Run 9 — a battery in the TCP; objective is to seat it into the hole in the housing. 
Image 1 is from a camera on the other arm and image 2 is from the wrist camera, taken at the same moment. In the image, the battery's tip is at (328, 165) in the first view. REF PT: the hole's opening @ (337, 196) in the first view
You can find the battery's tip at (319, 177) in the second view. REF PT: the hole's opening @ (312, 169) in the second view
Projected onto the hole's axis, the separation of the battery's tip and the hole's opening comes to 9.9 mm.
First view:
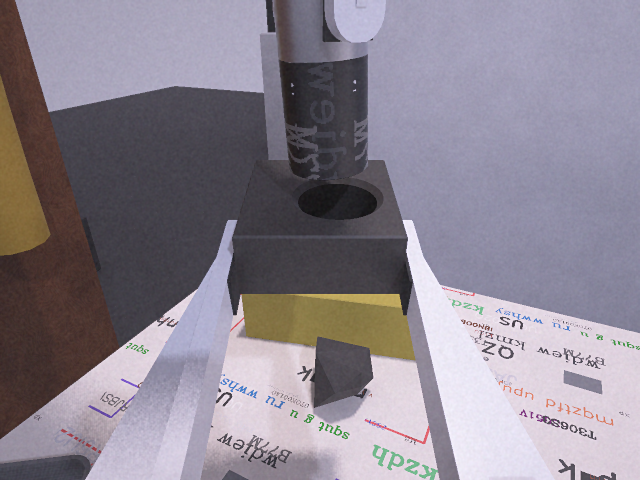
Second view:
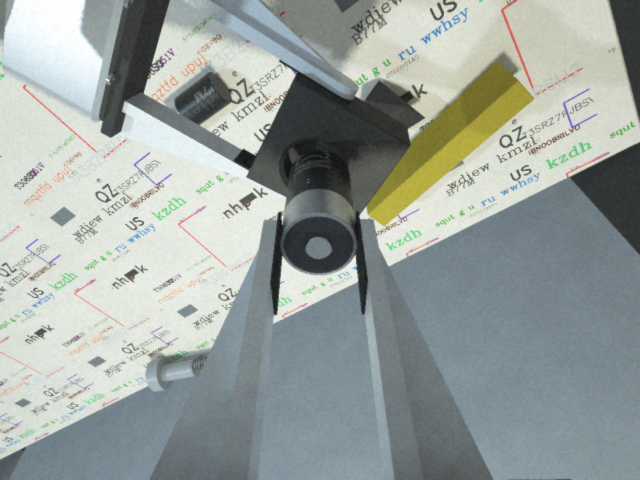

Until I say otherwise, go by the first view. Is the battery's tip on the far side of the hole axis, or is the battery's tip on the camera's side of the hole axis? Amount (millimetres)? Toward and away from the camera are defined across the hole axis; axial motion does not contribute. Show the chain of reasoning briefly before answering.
The first view: tip at (328, 165), hole at (337, 196)
The second view: tip at (319, 177), hole at (312, 169)
Let g be the gap along the axis, d the offset away from the first view's camera, and s the offset to the right in the first view
s ≈ -3.2 mm
In the first view it looks 10.0 mm out along the axis: 0.88 g + 0.47 d + 0.01 s = 10.0
In the second view it looks 3.6 mm across the axis (right is positive): 0.95 d - 0.33 s = 3.6
Solving: g = 10.0 mm, d = 2.7 mm
So: Far side, 2.7 mm
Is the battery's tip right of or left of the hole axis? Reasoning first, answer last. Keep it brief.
Tip at (328, 165), hole at (337, 196)
Gap along the axis ≈ 9.9 mm
Pushed straight in, it lands at (328, 192)
Its miss has a component of 9.4 px left
Scale that way ≈ 2.95 px/mm
Offset = 9.4 / 2.95 = 3.2 mm
So: Left
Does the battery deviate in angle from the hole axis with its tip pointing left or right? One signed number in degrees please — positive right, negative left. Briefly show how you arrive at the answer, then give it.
Tip at (328, 165)
30 mm back along its center line: (323, 69)
If it were straight, that would be at (329, 70)
The difference has a component of 6.1 px left
At about 3.41 px/mm, that's 6.1 / 3.41 = 1.8 mm
Its rear end leans asin(1.8 / 30) = 3° that way, so its tip points right
So: 3
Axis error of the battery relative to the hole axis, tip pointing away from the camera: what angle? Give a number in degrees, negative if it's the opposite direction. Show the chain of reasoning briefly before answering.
If it were straight, the battery would be seen about 66° from end-on
It's seen about 69° from end-on
Its rear end leans 69 - 66 = 3° away from the camera, so its tip points towards the camera
So: -3
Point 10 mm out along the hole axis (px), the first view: (338, 168)
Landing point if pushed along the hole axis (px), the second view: (321, 167)
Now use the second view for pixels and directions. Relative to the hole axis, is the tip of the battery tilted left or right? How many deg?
Left, 4 degrees
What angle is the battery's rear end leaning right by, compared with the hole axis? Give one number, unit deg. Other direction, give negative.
4
